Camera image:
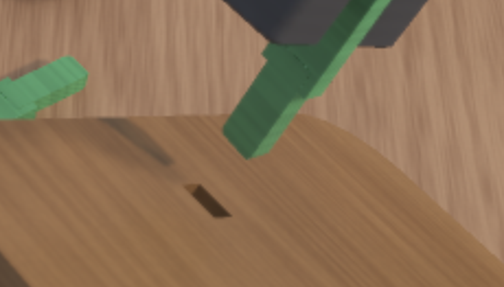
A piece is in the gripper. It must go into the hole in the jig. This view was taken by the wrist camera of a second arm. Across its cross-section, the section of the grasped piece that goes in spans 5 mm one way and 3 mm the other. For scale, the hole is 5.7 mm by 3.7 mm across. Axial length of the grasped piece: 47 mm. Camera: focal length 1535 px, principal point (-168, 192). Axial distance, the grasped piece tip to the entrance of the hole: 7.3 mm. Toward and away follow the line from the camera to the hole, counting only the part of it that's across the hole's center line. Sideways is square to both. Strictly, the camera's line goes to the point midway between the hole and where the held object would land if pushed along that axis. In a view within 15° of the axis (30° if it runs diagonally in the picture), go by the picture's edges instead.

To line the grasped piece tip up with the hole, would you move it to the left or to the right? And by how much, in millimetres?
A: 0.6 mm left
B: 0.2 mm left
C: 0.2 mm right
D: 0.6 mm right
D

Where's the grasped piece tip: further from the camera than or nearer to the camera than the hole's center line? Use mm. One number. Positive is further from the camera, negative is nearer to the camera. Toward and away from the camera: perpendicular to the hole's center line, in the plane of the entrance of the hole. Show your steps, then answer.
Tip at (241, 145), hole at (207, 200)
Gap along the axis ≈ 7.3 mm
Pushed straight in, it lands at (205, 193)
Its miss has a component of 5.4 px further from the camera
Scale that way ≈ 3.49 px/mm
Offset = 5.4 / 3.49 = 1.5 mm
So: 1.5

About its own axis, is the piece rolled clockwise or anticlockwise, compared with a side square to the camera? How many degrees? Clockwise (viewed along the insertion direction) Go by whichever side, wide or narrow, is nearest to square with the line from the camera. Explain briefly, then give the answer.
Across its tip, its midline runs from (230, 132) to (253, 158)
Square to the camera, that would run from (226, 135) to (257, 155)
So it's rolled about 25° clockwise
So: 25 deg clockwise

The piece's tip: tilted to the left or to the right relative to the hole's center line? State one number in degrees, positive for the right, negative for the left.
1

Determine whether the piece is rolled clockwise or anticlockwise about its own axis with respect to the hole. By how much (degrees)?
0 deg

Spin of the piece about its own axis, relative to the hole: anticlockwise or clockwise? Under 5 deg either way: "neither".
neither

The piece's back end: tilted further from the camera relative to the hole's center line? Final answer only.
No

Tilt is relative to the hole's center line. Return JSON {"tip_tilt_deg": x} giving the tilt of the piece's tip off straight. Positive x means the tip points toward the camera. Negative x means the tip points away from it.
{"tip_tilt_deg": -14}
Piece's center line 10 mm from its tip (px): (285, 82)
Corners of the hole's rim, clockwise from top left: (181, 185), (199, 183), (232, 216), (214, 218)
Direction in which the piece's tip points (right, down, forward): [-0.29, 0.66, 0.69]
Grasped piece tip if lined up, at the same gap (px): (243, 152)
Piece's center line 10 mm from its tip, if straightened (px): (293, 75)
